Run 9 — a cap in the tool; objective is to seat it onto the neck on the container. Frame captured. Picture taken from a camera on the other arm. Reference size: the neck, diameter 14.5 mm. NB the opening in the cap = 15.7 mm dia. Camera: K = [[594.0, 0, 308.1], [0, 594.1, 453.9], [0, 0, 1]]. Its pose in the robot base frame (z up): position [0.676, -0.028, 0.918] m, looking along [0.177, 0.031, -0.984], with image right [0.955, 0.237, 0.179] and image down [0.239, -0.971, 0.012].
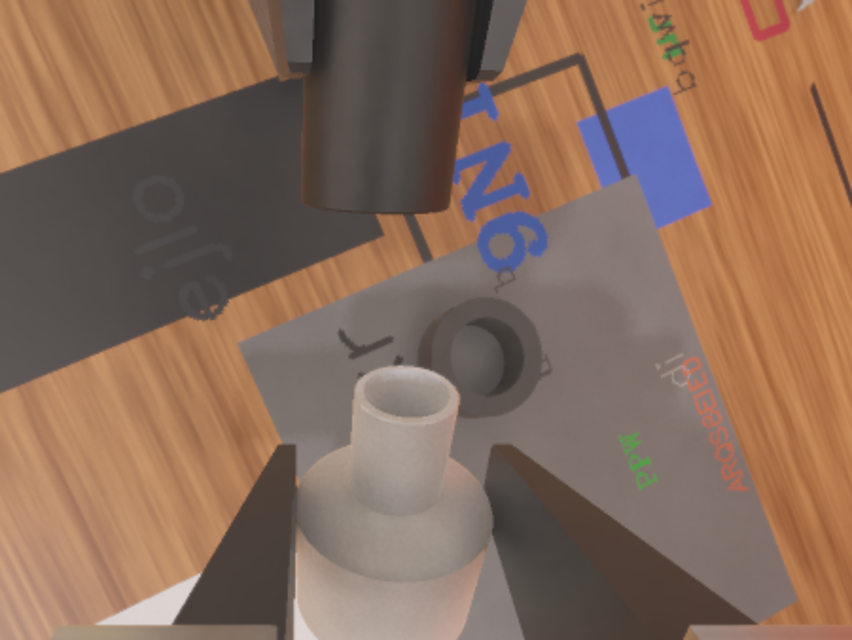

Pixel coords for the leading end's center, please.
(374, 205)
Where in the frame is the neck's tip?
(406, 392)
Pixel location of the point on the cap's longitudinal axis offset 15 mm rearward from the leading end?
(384, 75)
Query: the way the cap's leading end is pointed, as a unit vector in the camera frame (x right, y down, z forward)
[-0.03, 0.87, 0.49]
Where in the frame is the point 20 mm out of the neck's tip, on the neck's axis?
(424, 248)
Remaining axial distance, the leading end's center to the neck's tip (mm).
20 mm
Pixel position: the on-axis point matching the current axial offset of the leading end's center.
(424, 248)
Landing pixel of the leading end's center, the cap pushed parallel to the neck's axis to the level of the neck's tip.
(365, 336)
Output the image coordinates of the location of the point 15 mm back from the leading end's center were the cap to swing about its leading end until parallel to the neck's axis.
(383, 76)
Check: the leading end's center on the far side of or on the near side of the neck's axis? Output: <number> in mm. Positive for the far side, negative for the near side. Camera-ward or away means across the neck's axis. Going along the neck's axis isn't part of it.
15
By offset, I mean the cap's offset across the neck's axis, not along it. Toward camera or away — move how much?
15 mm toward the camera.
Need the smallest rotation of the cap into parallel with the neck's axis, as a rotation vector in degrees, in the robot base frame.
[10, 2, 3]
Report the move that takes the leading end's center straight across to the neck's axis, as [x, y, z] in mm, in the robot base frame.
[4.5, -9.2, 12.9]
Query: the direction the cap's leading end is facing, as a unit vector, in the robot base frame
[0.27, -0.84, -0.47]
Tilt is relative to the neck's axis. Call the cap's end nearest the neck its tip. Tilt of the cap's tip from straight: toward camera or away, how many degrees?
Toward, 10.9°
